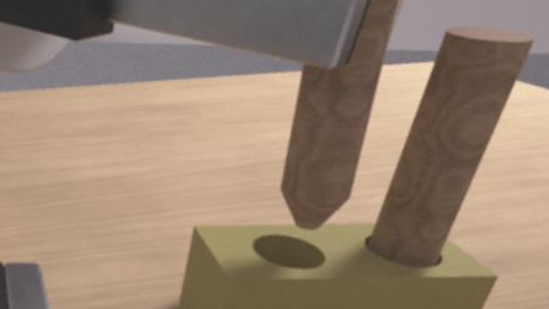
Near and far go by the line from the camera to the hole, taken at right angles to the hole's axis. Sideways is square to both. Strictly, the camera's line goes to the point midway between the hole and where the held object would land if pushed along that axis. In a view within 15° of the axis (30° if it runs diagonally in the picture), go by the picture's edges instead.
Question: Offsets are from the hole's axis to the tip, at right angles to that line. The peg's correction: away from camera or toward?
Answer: Toward the camera.
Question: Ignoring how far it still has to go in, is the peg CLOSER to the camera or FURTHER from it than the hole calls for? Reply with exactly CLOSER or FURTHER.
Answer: FURTHER
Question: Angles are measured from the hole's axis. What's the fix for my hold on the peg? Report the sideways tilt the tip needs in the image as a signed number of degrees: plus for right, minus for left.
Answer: -4°
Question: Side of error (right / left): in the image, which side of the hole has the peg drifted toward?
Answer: Right
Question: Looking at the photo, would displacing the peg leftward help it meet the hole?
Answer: Yes
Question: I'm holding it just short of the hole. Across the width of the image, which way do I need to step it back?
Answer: To the left.
